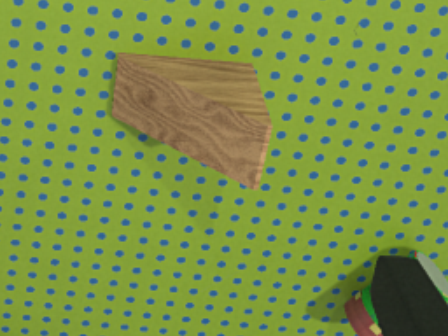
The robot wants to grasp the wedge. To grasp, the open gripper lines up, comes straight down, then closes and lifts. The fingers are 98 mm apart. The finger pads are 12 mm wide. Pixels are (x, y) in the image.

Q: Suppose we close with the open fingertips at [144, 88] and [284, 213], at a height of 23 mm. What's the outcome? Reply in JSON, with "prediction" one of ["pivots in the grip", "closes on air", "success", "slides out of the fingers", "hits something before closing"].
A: {"prediction": "slides out of the fingers"}
